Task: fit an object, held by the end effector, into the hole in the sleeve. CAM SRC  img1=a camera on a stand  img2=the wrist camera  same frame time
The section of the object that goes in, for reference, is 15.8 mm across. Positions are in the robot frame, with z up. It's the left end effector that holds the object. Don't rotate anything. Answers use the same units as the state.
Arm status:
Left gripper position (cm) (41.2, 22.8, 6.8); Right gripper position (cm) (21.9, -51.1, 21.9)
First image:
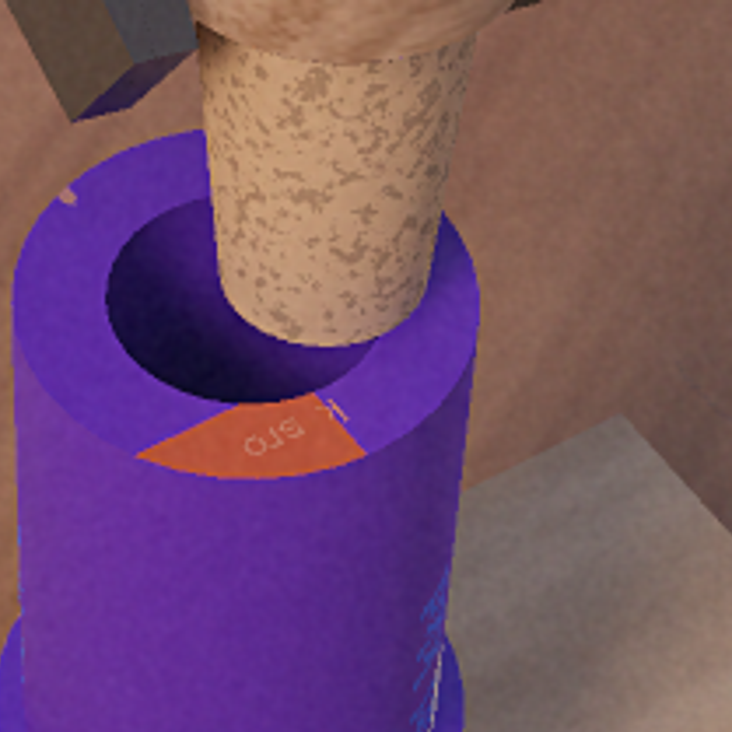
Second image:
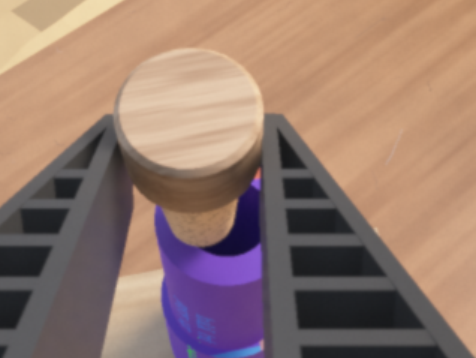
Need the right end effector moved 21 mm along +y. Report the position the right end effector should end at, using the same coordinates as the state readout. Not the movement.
(21.9, -49.0, 21.9)
